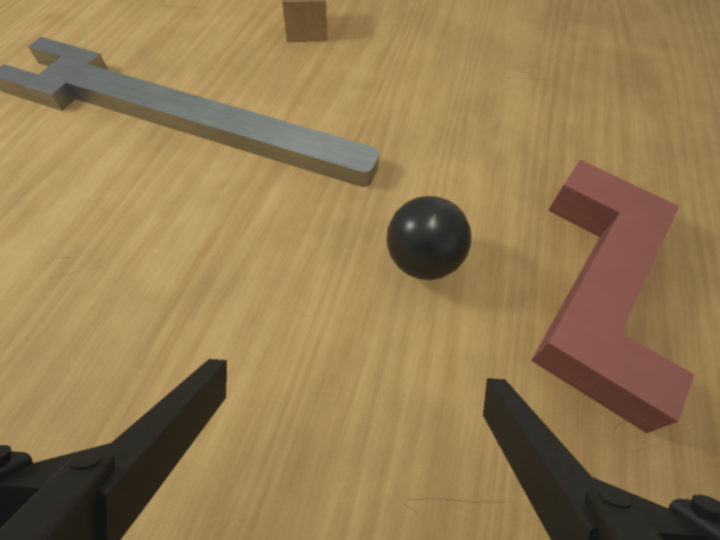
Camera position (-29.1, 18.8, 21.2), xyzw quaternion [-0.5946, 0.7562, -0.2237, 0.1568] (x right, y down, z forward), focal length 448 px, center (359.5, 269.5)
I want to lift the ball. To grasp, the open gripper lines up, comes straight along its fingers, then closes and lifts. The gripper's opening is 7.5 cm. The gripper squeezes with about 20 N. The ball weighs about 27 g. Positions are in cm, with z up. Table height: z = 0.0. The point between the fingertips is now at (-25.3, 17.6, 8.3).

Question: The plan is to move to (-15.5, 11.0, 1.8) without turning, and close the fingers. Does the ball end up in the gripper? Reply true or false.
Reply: true

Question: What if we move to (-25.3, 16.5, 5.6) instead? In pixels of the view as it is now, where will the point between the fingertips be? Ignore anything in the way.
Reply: (384, 404)

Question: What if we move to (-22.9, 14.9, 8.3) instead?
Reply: (418, 296)

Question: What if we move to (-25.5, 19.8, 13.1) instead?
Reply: (254, 348)

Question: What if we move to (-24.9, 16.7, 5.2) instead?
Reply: (376, 397)
